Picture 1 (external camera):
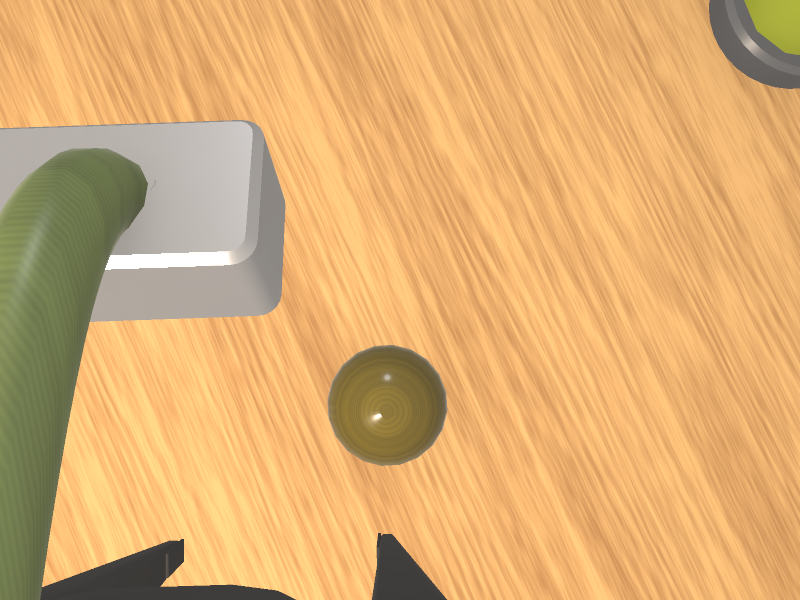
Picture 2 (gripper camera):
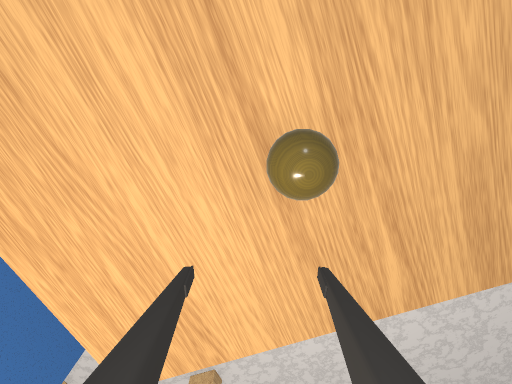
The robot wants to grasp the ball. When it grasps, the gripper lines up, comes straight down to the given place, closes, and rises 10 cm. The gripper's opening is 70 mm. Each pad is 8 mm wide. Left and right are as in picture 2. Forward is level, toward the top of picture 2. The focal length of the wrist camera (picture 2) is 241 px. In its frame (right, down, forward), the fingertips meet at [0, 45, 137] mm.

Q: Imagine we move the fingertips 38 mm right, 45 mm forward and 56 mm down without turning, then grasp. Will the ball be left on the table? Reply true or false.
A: true

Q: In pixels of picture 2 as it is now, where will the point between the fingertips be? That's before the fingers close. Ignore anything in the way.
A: [309, 168]

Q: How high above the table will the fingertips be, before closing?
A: 57 mm
